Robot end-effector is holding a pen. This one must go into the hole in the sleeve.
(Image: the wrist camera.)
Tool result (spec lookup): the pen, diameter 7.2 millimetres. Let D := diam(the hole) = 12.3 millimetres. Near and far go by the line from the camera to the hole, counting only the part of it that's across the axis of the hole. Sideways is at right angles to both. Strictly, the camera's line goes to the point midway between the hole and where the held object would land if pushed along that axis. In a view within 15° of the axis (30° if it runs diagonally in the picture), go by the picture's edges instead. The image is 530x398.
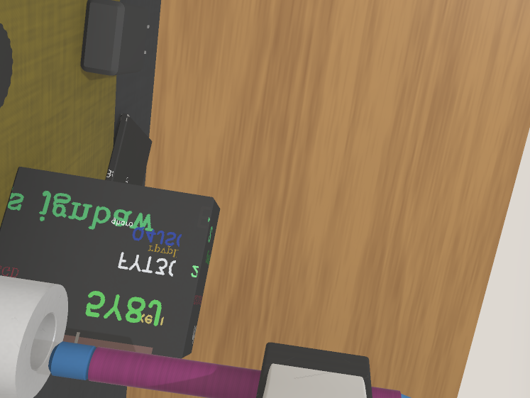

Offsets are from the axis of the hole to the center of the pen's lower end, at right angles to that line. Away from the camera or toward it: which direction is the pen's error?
Toward the camera.
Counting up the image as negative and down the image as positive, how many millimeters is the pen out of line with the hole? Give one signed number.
+3.1 mm
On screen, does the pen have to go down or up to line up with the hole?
Up
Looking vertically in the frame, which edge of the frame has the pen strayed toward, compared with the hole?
The bottom edge
